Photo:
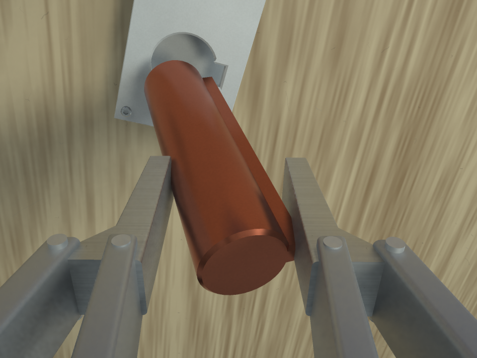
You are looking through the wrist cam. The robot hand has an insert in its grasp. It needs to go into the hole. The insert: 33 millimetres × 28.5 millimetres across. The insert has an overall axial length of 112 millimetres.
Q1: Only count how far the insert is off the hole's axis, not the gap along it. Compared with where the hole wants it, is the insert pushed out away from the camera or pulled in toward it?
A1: Pushed out
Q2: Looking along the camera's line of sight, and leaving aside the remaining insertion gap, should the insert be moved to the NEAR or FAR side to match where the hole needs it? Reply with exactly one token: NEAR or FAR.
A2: NEAR
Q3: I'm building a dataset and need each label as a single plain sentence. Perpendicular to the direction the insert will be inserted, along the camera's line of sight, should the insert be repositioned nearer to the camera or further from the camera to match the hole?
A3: It should be repositioned nearer to the camera.
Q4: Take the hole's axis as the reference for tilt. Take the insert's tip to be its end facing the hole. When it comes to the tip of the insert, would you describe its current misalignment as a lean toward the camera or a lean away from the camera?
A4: Toward
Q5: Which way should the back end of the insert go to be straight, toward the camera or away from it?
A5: Toward the camera, by 10°.
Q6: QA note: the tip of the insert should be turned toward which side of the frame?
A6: Right
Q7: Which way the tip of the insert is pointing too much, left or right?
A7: It points too much to the left.
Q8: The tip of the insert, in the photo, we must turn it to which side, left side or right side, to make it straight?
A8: right
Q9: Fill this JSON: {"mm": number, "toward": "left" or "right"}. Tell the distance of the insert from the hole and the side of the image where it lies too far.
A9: {"mm": 5, "toward": "left"}
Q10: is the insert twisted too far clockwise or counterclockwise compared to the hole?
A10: counterclockwise
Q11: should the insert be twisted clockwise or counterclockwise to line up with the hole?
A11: clockwise
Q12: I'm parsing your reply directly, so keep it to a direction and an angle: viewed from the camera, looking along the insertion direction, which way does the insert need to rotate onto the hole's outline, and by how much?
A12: clockwise 18°
